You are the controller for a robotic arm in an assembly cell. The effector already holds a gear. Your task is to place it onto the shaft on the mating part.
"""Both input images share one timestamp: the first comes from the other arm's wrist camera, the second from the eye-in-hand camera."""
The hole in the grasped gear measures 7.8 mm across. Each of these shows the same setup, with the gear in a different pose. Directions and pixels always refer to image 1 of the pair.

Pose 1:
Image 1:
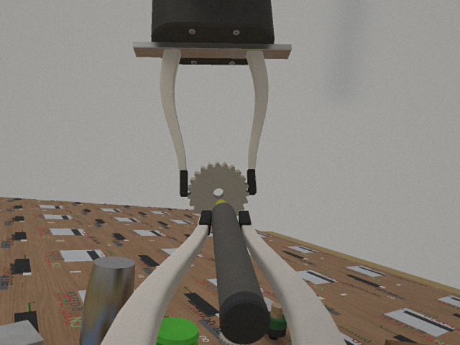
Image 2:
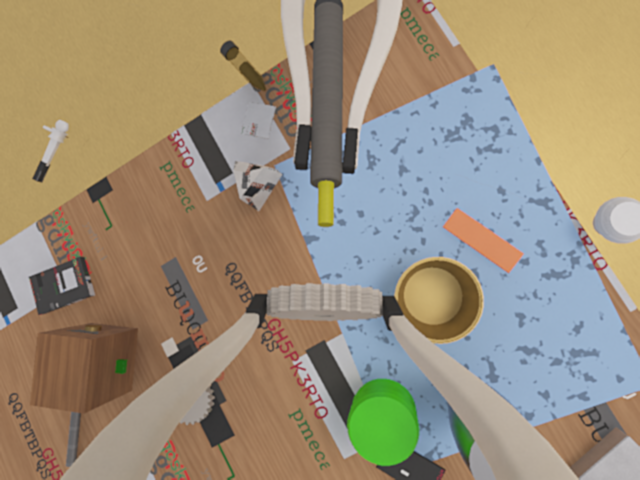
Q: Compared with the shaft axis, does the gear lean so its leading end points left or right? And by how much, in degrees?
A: Right, 0.1°
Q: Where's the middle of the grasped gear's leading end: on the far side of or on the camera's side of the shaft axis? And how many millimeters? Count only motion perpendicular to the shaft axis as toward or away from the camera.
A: 0 mm
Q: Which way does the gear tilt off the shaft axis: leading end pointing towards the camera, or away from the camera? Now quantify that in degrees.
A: 0.0°
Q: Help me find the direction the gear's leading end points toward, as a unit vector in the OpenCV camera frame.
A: [0.09, 0.19, -0.98]

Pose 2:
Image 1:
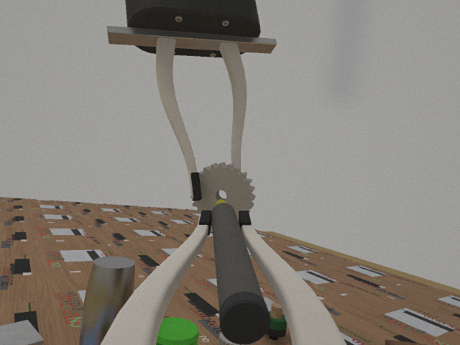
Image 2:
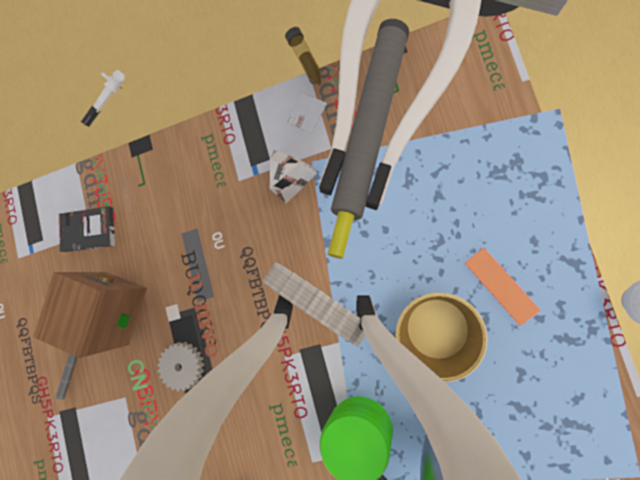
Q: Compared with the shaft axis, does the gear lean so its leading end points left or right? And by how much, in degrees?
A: Left, 18.5°
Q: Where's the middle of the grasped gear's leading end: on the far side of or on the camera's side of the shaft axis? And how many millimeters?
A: Camera's side, 1 mm
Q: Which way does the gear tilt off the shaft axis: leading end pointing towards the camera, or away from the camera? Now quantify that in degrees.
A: Towards, 7.0°
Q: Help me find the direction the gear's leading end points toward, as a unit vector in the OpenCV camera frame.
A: [-0.25, 0.14, -0.96]

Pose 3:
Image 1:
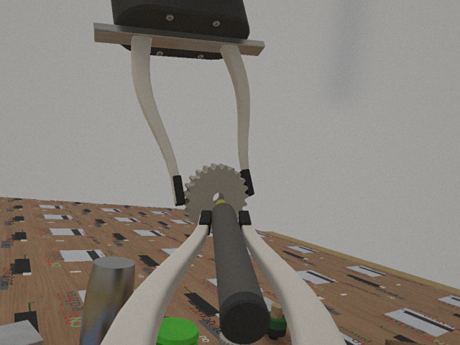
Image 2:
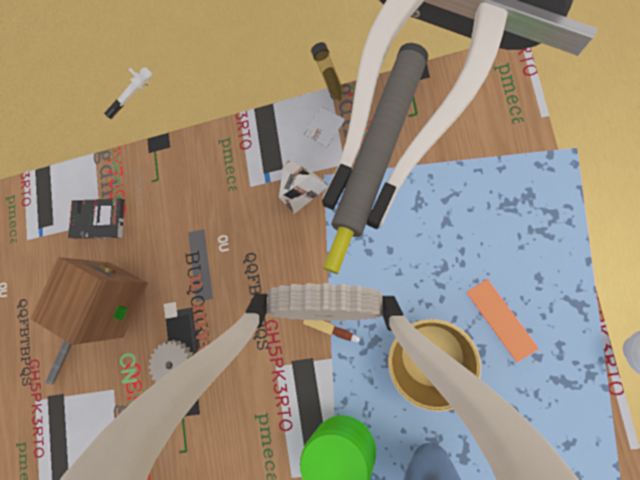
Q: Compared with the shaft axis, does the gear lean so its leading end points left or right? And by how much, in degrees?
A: Right, 19.6°
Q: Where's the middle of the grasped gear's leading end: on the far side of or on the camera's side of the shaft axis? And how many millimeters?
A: Camera's side, 1 mm
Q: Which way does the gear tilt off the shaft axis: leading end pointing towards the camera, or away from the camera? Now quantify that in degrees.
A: Away, 3.9°
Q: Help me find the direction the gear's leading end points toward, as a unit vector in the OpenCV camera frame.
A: [0.42, 0.18, -0.89]

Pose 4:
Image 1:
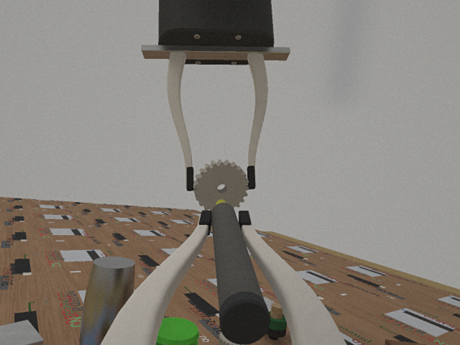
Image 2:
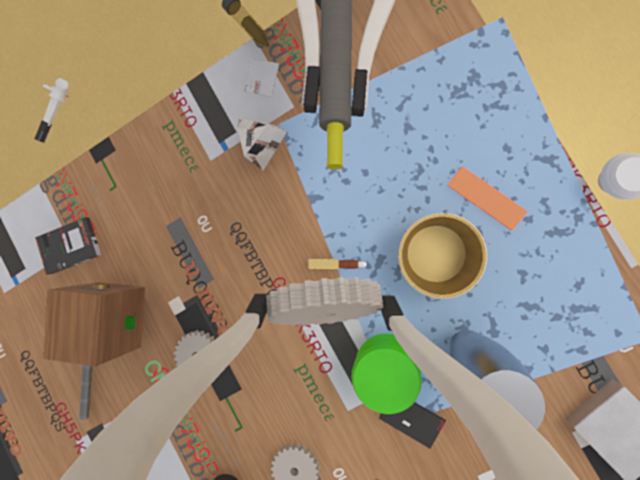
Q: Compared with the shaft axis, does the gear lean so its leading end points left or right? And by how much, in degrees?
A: Right, 4.9°
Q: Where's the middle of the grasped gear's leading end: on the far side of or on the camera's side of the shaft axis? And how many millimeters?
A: Far side, 4 mm
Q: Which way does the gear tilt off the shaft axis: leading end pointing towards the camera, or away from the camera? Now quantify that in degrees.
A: Away, 9.0°
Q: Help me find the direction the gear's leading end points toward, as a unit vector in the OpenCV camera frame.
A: [0.20, 0.32, -0.93]

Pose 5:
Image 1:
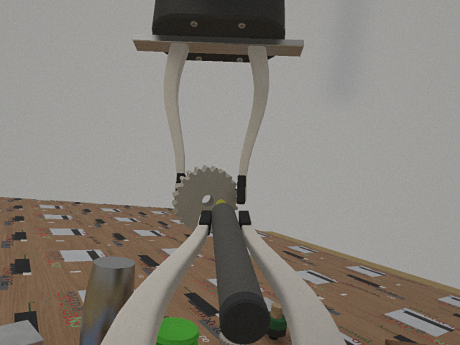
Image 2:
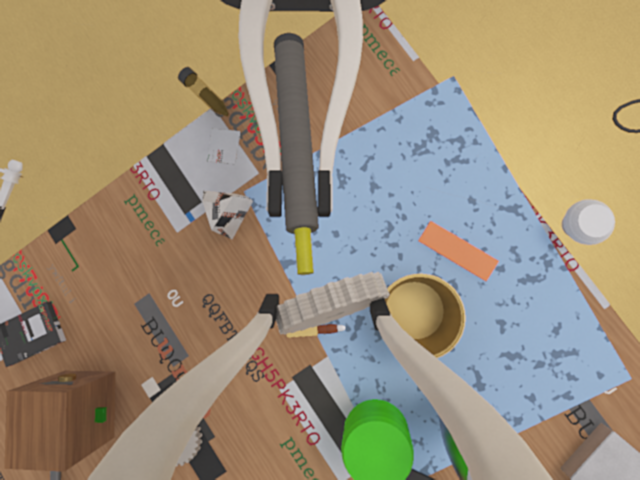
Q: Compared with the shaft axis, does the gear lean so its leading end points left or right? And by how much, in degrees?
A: Right, 13.8°
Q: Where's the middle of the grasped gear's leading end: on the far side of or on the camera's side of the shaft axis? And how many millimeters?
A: Camera's side, 1 mm
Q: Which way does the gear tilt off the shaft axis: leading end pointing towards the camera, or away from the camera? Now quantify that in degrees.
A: Away, 2.7°
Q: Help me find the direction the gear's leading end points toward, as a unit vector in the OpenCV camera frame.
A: [0.33, 0.20, -0.92]

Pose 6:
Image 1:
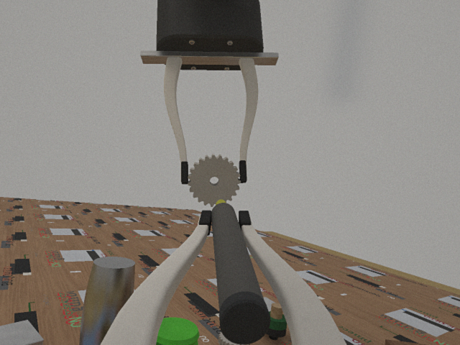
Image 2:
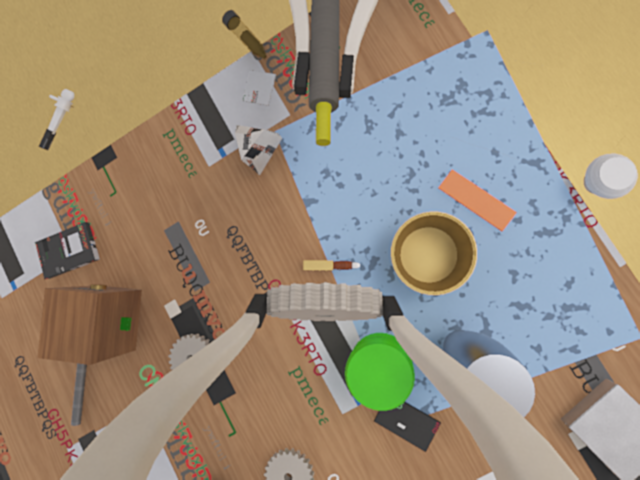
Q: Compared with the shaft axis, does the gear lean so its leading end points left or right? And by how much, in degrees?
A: 0.0°
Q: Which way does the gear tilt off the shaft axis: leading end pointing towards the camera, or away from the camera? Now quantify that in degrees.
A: Away, 0.3°
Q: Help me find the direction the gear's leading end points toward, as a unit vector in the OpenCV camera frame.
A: [0.09, 0.20, -0.98]
